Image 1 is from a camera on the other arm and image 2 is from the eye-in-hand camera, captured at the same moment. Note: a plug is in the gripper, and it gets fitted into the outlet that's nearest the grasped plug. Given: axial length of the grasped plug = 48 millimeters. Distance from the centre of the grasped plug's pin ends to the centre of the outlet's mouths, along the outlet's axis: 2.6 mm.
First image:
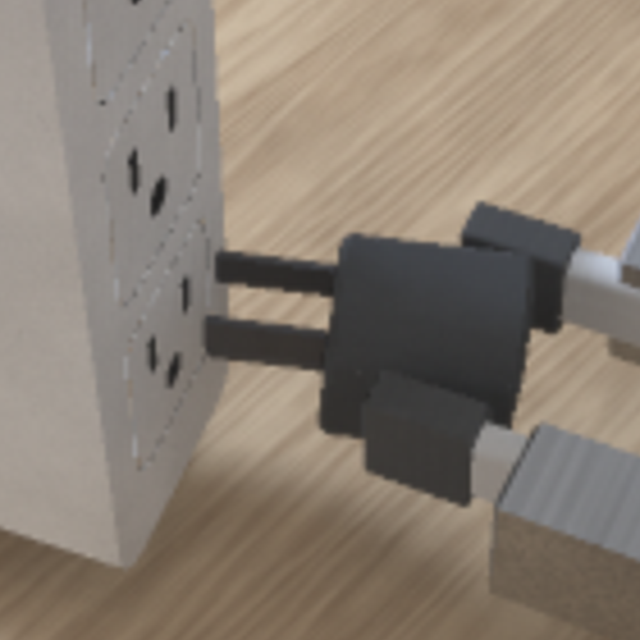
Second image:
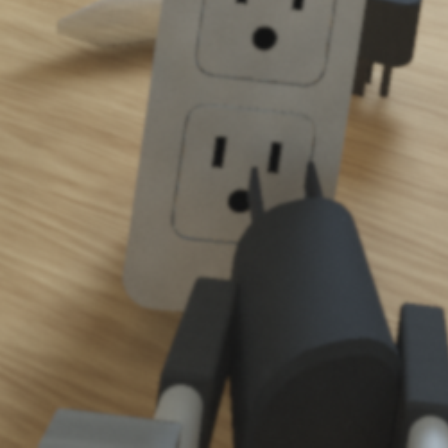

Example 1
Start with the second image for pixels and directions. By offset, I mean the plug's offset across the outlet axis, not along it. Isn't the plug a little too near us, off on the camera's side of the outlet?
No
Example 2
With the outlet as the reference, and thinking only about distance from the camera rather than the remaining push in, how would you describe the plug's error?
Further from the camera than the target
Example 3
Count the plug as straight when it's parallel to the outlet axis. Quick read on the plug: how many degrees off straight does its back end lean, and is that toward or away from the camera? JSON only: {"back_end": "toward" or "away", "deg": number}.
{"back_end": "away", "deg": 3}
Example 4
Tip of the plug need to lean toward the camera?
No
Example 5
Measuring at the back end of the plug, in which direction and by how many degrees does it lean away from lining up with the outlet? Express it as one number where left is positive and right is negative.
-14°
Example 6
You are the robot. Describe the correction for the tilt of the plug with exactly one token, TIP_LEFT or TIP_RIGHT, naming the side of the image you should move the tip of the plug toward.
TIP_RIGHT
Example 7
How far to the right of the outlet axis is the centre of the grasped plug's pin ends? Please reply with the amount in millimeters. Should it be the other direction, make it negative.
+8.4
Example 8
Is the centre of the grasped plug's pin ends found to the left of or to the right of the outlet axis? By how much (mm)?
right, 8.4 mm
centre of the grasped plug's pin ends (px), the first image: [208, 319]
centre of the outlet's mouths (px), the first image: [171, 346]
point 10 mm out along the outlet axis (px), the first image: [232, 364]
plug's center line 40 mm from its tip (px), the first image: [468, 351]
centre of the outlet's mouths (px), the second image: [243, 176]
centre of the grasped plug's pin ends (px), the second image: [278, 196]
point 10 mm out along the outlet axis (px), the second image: [236, 209]
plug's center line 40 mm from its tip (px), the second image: [313, 392]
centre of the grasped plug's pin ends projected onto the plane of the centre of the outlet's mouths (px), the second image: [279, 188]
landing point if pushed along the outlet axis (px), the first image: [193, 314]
